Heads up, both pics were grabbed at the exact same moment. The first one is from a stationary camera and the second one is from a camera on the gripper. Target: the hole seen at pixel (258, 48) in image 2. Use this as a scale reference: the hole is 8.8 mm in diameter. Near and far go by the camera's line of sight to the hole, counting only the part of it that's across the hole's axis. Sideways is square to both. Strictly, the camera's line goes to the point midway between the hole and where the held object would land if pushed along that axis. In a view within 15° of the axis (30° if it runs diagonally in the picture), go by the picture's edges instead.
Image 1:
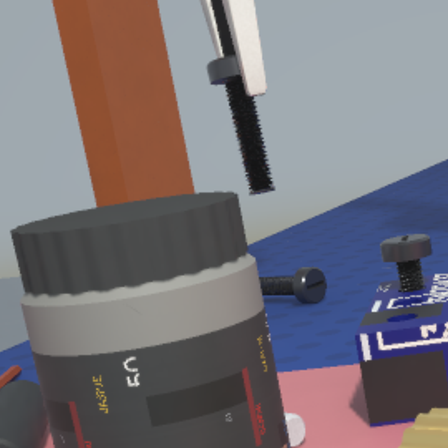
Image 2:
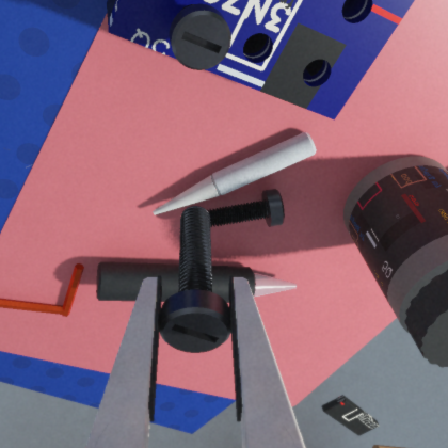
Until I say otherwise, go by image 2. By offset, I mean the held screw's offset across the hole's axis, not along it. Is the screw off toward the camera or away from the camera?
away from the camera
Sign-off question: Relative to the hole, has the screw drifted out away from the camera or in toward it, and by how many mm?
Out away from the camera, 20 mm
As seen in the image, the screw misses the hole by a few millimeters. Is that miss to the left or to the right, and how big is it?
To the left, 33 mm
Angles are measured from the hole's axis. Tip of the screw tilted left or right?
Right
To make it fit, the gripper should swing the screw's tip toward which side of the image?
Left
